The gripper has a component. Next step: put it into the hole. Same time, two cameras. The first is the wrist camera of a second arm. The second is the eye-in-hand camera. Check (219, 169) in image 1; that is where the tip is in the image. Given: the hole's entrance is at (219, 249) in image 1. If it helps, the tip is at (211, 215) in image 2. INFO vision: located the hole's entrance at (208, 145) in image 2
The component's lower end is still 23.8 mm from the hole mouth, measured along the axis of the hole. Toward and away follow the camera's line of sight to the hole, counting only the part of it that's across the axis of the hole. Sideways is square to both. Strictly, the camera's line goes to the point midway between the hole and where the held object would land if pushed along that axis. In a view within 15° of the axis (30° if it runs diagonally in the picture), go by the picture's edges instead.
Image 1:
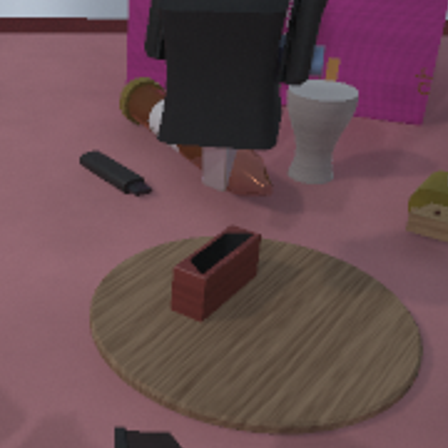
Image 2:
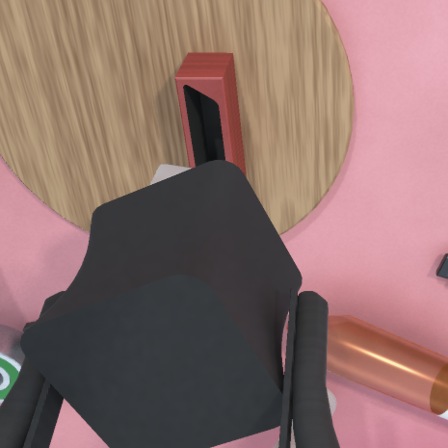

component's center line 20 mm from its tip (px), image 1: (222, 105)
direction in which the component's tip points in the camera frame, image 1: [0.04, 0.87, 0.49]
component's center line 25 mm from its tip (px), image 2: (190, 284)
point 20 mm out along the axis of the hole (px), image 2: (191, 189)
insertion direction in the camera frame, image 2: [0.01, -0.60, 0.80]
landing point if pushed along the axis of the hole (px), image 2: (229, 161)
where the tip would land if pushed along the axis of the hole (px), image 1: (213, 239)
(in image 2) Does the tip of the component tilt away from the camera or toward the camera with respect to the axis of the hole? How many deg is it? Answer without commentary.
2.8° away
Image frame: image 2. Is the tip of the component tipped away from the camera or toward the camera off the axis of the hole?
away
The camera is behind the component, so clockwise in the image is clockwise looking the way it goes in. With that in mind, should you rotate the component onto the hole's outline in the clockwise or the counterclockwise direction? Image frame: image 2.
Rotate it in the clockwise direction.
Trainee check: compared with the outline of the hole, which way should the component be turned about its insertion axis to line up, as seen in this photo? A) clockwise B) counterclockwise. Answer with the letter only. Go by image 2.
A
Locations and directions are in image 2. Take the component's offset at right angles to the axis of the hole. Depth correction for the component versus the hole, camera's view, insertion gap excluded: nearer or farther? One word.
nearer
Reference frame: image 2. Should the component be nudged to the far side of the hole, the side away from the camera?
No
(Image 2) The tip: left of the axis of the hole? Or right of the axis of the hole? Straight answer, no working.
right
